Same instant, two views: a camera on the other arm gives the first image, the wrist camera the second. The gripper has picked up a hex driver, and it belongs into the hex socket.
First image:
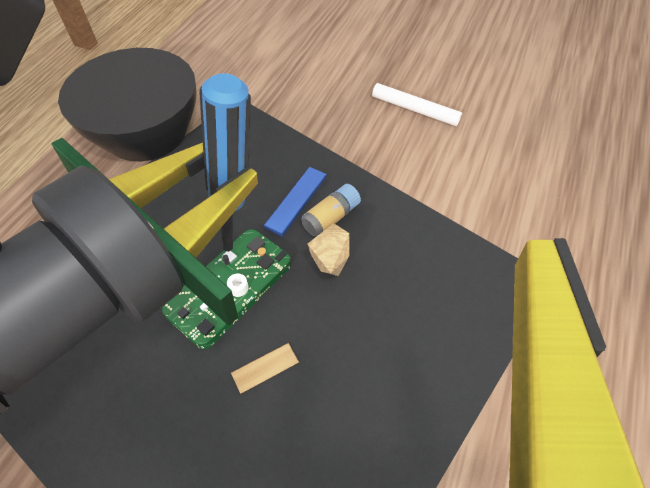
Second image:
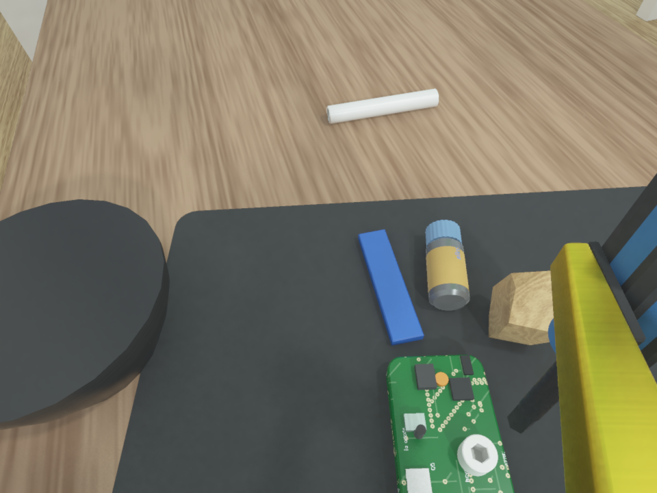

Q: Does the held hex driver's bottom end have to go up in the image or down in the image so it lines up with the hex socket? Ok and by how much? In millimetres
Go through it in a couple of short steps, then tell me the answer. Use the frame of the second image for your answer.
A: Tip at (517, 423), hex socket at (479, 452)
Gap along the axis ≈ 43.9 mm
Pushed straight in, it lands at (481, 452)
Its miss has a component of 0.7 px up in the image
Scale that way ≈ 2.81 px/mm
Offset = 0.7 / 2.81 = 0.2 mm
Answer: Down, 0.2 mm

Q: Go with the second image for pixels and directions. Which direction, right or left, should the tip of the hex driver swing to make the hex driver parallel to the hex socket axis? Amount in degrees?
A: Right, 5°

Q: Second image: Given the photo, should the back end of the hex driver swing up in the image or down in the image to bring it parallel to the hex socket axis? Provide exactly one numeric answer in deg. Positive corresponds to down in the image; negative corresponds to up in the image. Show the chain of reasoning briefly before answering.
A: Tip at (517, 423)
50 mm back along its center line: (599, 337)
If it were straight, that would be at (592, 363)
The difference has a component of 29.0 px up in the image
At about 4.6 px/mm, that's 29.0 / 4.6 = 6.3 mm
Its back end leans asin(6.3 / 50) = 7° that way, so its tip points down in the image
Answer: 7

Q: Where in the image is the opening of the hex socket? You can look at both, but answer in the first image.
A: (236, 281)

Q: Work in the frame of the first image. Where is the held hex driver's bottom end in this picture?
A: (227, 247)

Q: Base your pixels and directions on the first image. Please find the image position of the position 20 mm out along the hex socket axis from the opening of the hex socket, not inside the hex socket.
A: (232, 267)

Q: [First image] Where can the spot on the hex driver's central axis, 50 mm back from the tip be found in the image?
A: (226, 194)

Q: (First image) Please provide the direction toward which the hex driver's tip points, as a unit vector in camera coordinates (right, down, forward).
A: [-0.16, 0.58, 0.80]

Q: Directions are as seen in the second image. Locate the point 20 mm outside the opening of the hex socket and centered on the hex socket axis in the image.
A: (494, 441)

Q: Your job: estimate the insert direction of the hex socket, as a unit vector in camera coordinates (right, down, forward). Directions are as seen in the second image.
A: [0.04, 0.60, 0.80]

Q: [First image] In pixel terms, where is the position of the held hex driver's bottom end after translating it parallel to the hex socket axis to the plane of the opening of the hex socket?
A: (237, 282)

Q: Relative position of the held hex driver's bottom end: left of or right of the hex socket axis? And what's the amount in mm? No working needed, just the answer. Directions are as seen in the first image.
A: Right, 0.5 mm
